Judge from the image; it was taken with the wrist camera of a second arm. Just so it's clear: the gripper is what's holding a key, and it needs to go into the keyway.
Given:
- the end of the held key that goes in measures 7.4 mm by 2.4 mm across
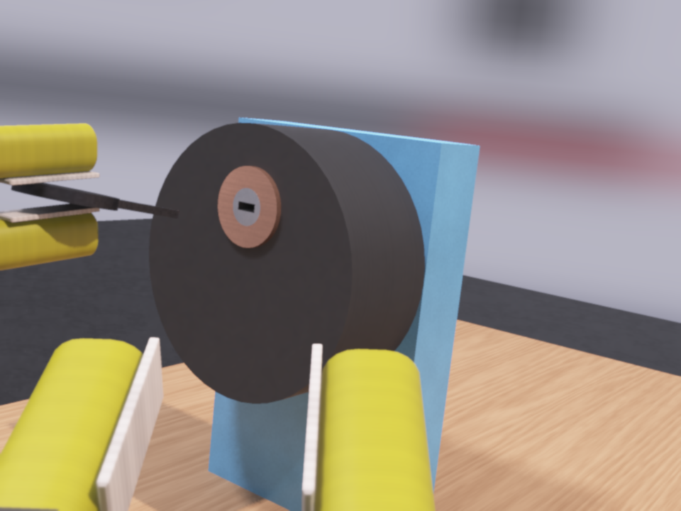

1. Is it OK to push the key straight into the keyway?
No. Tilt the key's back end 9 degrees down in the image, pivoting on its tip. Move the key 2 mm up in the image and 7 mm farther from the camera. Then slide it straight in.

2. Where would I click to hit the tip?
[176, 214]

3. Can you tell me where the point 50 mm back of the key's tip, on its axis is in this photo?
[36, 188]

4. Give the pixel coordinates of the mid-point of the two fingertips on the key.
[89, 190]

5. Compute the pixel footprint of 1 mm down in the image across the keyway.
2.8

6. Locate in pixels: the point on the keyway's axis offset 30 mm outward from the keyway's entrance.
[181, 208]

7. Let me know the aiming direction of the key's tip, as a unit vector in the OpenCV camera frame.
[0.59, 0.10, 0.80]

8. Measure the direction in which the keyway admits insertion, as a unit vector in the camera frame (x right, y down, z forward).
[0.61, -0.06, 0.79]

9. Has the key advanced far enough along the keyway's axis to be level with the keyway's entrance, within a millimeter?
No

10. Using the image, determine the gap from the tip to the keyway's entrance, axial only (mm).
39 mm

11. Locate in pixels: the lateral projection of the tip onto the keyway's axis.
[161, 209]

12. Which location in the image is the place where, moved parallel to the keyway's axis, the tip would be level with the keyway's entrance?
[261, 211]
